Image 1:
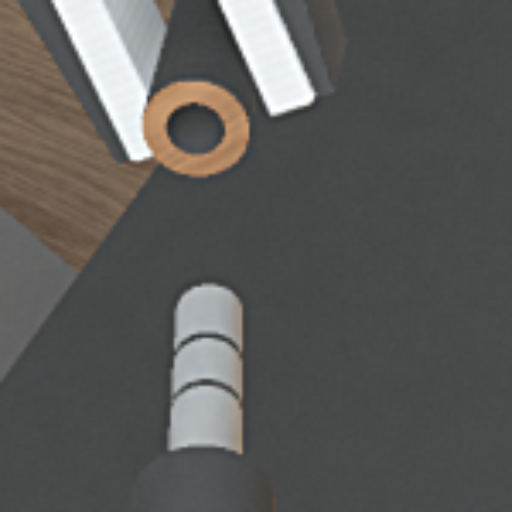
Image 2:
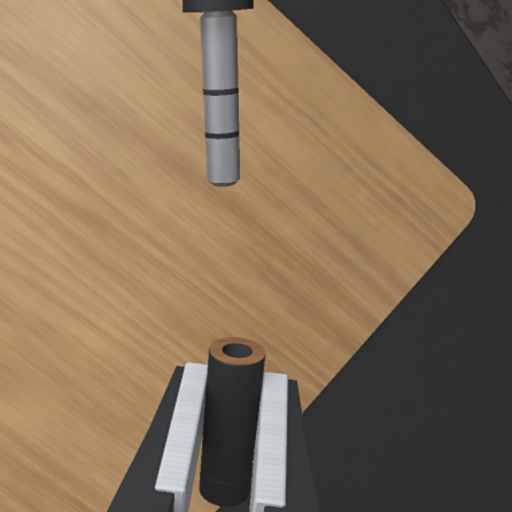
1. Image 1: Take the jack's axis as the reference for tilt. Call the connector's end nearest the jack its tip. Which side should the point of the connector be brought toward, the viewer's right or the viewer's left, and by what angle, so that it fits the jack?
The viewer's right, 5°

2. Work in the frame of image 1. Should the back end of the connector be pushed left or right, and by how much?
Left, 5°

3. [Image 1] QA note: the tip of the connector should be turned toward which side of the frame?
Right

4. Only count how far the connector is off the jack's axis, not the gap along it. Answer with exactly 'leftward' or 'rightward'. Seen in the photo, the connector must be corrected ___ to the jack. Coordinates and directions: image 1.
leftward

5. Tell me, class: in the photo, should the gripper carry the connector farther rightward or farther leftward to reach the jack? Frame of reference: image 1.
It should carry it farther leftward.

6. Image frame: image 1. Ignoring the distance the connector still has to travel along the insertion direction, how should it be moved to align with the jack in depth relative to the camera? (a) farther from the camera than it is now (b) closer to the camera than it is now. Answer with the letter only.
a

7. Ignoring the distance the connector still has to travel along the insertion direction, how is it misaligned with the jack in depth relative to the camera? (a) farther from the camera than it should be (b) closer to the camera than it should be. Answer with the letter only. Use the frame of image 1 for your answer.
b

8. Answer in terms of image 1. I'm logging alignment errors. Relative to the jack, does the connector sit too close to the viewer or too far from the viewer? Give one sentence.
It sits too close to the viewer.

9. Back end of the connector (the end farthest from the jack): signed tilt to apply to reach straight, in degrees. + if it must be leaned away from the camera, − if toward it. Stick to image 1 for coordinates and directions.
3°

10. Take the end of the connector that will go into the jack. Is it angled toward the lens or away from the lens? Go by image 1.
Away from the lens
